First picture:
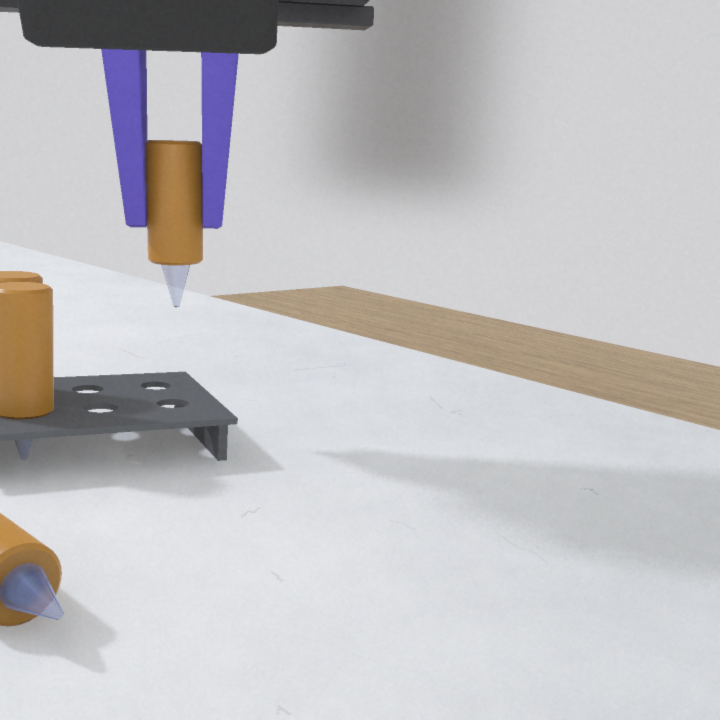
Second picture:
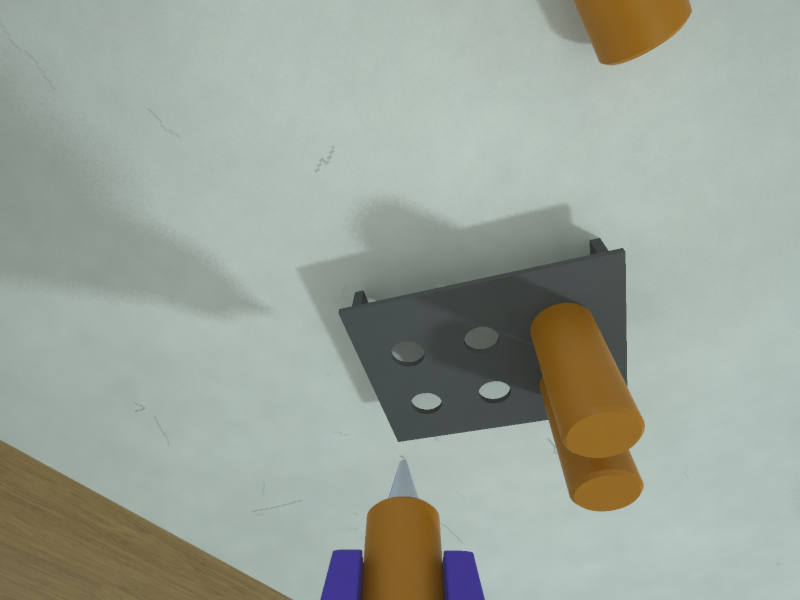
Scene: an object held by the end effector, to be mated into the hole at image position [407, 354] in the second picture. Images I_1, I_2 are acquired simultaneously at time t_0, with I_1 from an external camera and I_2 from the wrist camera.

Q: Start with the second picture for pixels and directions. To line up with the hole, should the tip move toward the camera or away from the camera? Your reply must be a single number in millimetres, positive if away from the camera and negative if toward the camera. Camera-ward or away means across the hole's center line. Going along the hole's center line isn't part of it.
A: -12.6
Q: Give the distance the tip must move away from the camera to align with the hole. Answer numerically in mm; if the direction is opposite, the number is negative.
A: -12.6
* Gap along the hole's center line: 30.2 mm
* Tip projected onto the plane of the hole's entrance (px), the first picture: [174, 393]
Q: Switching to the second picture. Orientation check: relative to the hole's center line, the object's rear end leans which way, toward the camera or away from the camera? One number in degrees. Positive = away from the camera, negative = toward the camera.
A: -1
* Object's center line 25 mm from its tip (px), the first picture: [175, 232]
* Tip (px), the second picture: [403, 462]
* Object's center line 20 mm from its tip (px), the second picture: [403, 534]
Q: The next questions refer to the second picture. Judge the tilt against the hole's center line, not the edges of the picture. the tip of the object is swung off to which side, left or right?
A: left
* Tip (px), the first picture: [176, 306]
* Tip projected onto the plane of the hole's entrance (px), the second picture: [407, 382]
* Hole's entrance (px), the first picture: [172, 403]
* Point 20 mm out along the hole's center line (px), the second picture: [405, 402]
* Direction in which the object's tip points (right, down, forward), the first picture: [-0.03, 0.97, 0.24]
